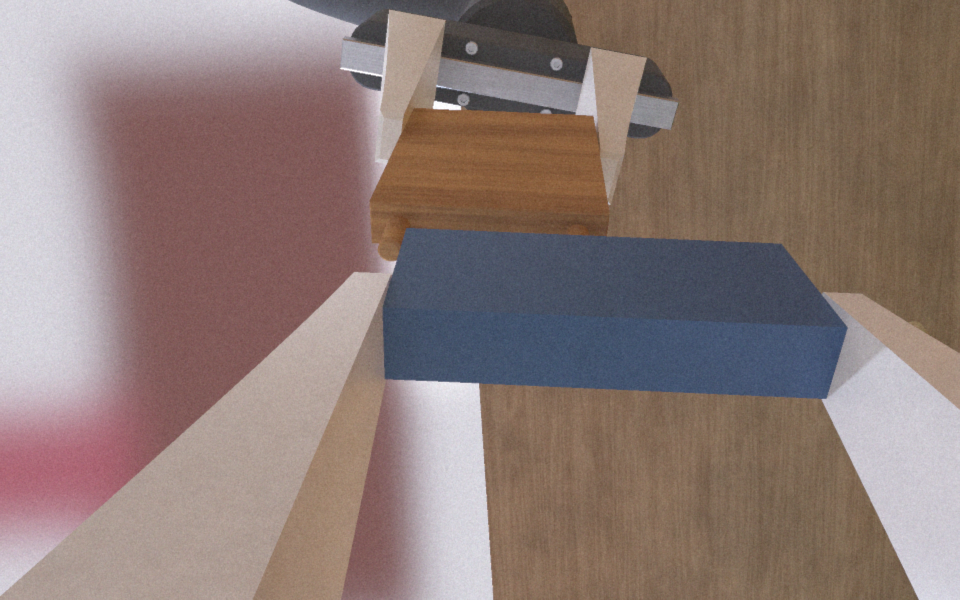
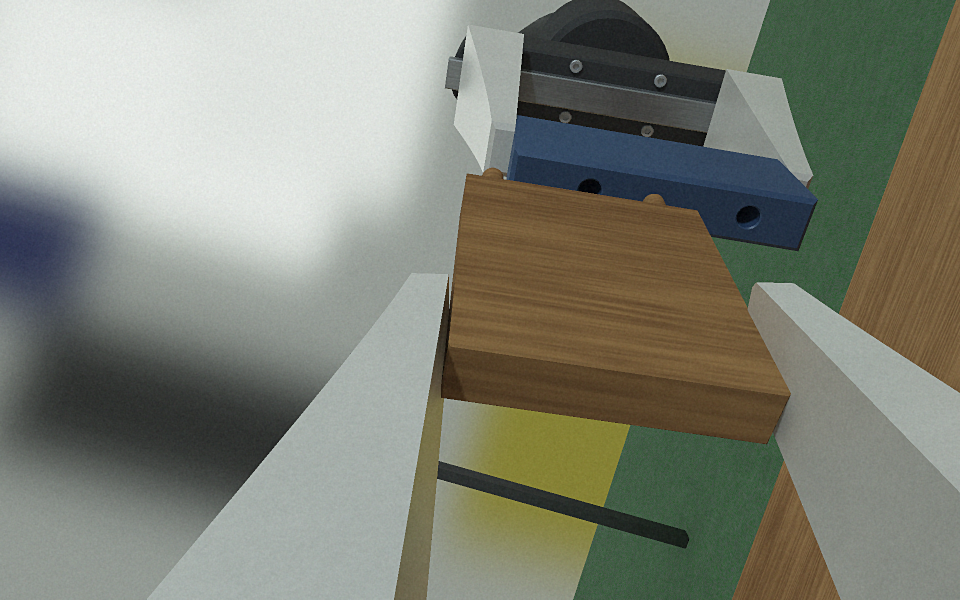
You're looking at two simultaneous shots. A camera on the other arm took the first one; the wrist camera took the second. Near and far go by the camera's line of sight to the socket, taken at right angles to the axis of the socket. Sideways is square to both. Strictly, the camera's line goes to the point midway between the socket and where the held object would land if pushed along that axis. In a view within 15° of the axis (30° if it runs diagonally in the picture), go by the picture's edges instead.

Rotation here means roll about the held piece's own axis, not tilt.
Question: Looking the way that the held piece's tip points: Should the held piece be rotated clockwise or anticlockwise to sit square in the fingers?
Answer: Anticlockwise
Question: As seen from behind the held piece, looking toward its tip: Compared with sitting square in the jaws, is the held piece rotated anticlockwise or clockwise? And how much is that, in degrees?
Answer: Clockwise, 8.1°
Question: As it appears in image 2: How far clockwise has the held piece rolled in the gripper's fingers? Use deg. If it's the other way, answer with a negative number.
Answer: 8.1
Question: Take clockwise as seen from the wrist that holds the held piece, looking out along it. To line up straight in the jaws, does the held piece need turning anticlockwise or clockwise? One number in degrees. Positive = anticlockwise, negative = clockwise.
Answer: 8.1
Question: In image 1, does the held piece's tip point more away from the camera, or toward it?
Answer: Toward
